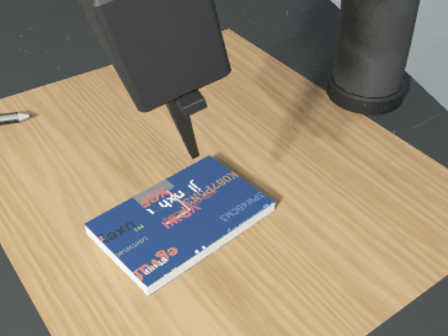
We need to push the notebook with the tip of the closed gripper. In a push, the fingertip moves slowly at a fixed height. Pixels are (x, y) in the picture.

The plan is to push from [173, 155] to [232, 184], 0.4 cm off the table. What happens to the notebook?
It slides, and turns clockwise by about 25° (seen from above).
